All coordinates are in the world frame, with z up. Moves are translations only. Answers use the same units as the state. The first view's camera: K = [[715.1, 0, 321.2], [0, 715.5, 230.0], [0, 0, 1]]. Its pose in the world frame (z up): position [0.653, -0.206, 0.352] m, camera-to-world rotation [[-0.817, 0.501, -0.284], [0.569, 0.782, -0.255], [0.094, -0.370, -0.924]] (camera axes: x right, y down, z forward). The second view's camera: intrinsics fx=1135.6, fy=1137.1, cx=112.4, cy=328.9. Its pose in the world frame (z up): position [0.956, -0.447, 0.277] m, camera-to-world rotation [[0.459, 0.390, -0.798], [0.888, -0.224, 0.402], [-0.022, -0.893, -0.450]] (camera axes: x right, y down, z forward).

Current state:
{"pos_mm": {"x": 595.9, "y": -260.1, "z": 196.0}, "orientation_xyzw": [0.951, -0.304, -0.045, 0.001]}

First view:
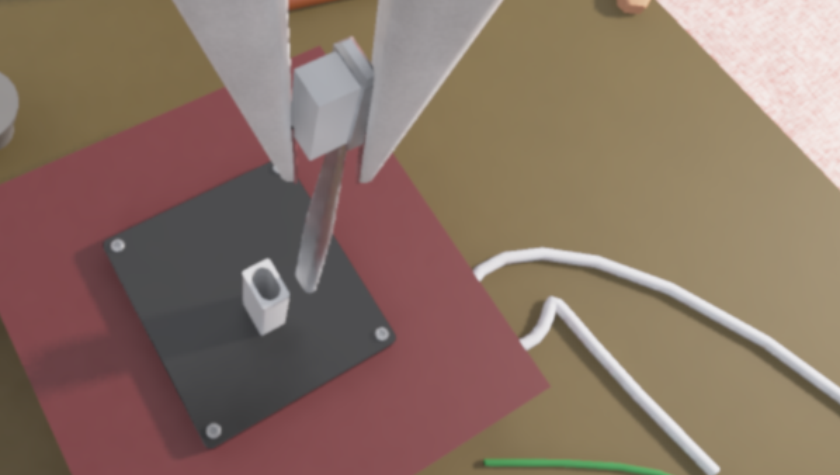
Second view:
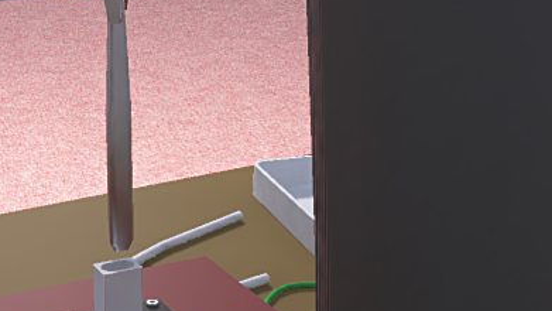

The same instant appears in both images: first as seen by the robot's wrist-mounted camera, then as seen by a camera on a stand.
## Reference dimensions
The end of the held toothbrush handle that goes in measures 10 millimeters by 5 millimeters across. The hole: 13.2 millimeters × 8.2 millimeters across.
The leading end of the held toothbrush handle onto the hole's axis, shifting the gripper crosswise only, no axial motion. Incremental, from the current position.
{"x": 11.7, "y": -7.9, "z": 0.0}
